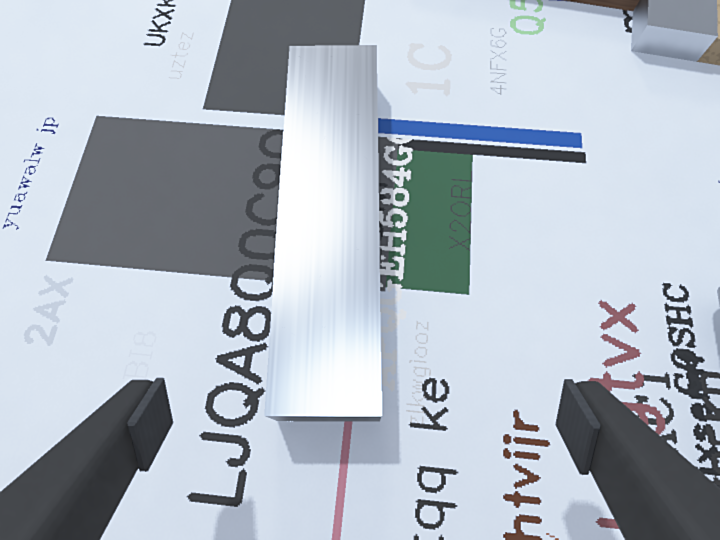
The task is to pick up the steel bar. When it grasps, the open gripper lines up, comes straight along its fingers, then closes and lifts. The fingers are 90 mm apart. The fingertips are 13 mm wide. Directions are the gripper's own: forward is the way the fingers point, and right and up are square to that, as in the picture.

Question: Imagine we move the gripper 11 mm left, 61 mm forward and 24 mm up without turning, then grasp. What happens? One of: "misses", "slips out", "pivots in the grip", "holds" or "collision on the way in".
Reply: holds
